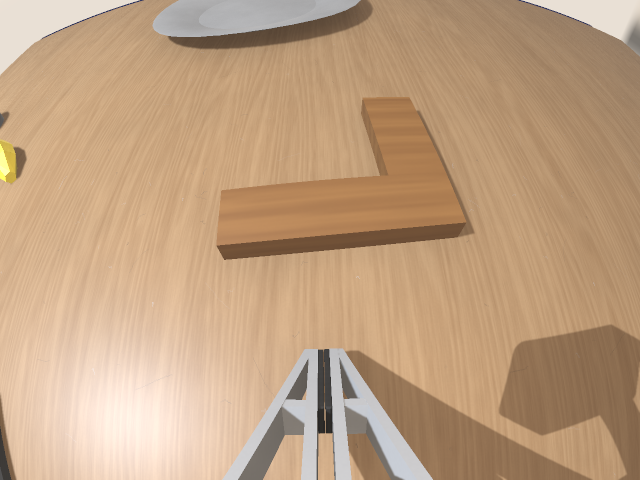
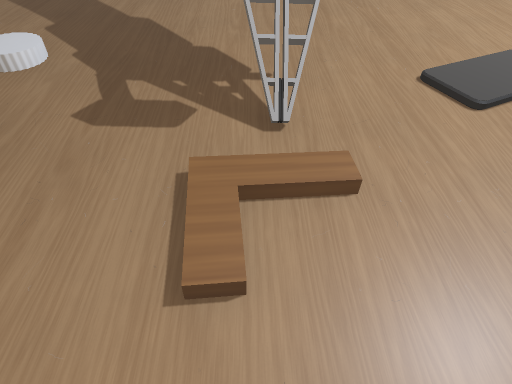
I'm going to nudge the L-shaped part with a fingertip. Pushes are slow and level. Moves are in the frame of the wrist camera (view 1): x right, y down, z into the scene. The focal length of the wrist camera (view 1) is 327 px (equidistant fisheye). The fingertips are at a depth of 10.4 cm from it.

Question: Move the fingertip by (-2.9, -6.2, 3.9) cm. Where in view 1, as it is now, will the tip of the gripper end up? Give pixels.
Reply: (258, 190)

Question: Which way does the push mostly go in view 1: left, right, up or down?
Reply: up

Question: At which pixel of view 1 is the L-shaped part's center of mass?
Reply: (366, 180)

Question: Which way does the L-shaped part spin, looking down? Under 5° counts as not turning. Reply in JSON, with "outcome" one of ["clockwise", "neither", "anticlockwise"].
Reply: {"outcome": "clockwise"}
